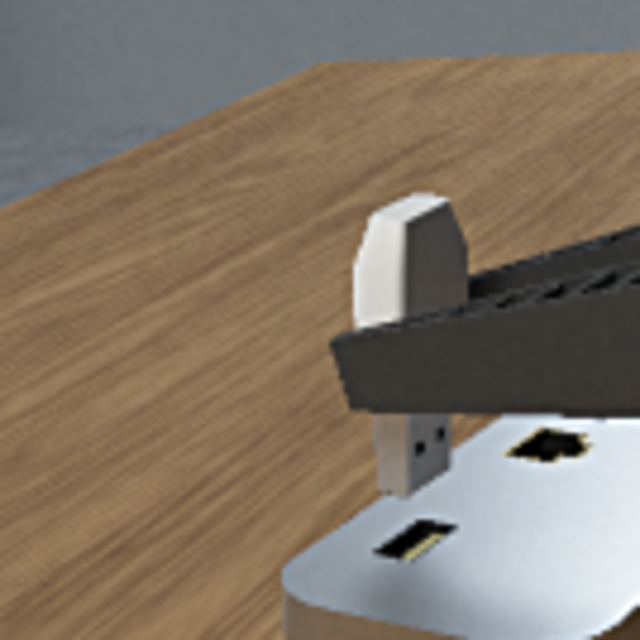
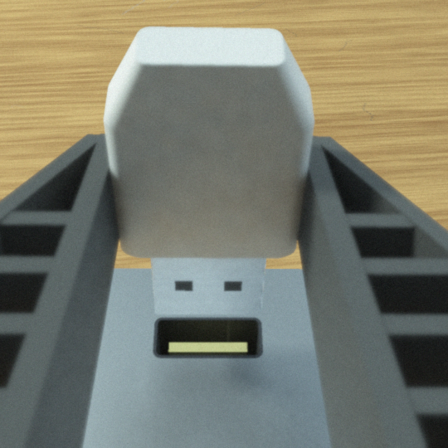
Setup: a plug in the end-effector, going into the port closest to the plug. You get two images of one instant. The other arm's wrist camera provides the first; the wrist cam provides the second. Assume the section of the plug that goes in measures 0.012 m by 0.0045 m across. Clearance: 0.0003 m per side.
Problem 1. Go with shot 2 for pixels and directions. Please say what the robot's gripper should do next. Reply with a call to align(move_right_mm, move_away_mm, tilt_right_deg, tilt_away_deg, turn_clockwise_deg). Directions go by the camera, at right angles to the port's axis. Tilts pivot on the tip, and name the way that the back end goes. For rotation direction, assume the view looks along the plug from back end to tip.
align(0.0, 0.0, 0, 0, 0)
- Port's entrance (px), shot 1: [415, 540]
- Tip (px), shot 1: [414, 480]
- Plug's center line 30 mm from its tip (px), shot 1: [411, 248]
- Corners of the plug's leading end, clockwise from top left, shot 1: [376, 493], [421, 462], [452, 468], [407, 499]
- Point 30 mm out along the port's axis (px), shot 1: [411, 312]
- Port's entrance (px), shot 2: [208, 337]
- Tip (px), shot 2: [208, 299]
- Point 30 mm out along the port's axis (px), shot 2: [208, 162]
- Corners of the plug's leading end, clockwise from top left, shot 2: [157, 283], [259, 283], [261, 315], [155, 315]
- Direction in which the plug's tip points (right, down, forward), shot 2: [-0.03, 0.66, 0.76]
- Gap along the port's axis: 0.80 cm
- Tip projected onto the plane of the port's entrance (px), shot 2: [208, 337]
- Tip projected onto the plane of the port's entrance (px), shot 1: [416, 540]
